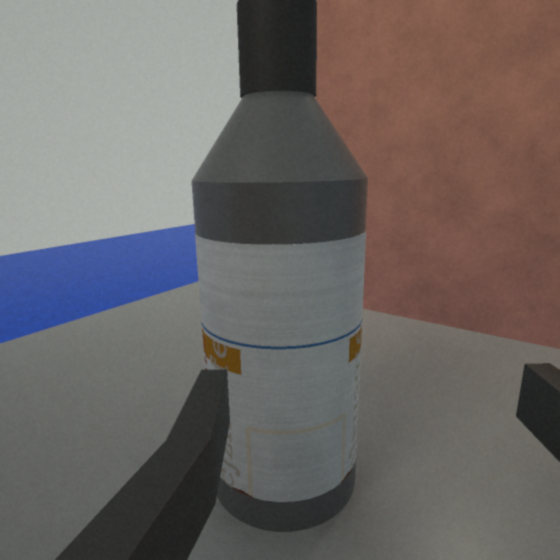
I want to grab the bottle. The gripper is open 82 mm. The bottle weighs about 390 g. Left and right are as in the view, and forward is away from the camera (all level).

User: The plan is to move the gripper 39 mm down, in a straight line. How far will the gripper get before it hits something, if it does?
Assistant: All the way
